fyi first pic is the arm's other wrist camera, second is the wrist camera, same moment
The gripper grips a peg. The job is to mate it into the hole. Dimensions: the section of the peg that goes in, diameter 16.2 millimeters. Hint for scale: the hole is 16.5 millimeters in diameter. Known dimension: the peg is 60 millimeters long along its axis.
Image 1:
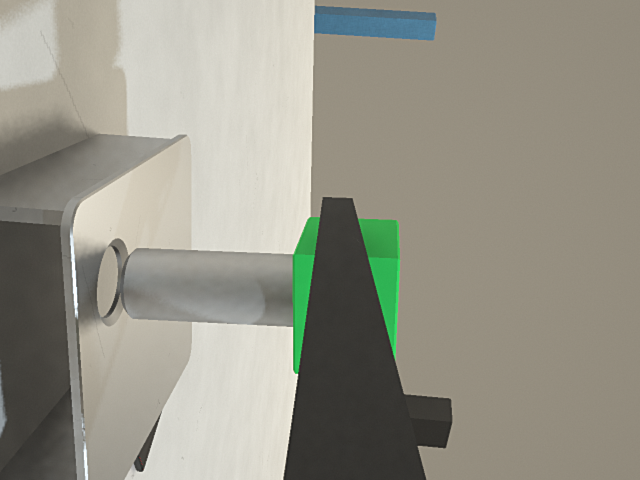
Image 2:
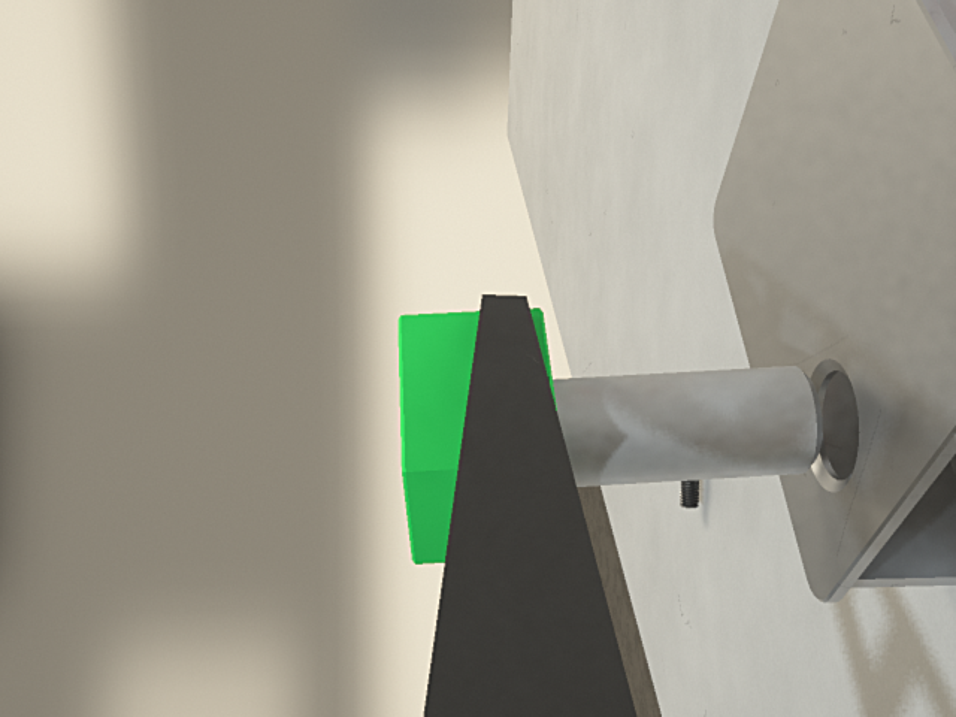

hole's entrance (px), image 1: (114,282)
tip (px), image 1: (131,283)
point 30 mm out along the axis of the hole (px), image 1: (245,293)
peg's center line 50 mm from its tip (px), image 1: (351,293)
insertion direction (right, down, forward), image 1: [-1.00, -0.08, 0.06]
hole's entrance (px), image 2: (829,425)
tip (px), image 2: (805,419)
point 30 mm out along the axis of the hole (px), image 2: (632,428)
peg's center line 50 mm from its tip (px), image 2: (472,438)
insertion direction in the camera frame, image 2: [1.00, -0.01, 0.07]
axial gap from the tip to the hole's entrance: 3.6 mm
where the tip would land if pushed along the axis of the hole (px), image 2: (828,418)
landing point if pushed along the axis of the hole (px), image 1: (116,281)
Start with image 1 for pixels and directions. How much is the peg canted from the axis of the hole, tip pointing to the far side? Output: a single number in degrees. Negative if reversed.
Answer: 2
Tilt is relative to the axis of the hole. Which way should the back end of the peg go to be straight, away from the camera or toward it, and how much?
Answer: Away from the camera, 2 degrees.
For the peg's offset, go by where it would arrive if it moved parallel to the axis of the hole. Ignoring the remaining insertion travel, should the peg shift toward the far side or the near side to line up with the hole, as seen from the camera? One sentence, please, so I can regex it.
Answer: It should shift toward the near side.
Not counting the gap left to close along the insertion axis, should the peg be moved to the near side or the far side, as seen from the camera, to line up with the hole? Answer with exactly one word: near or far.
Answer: near
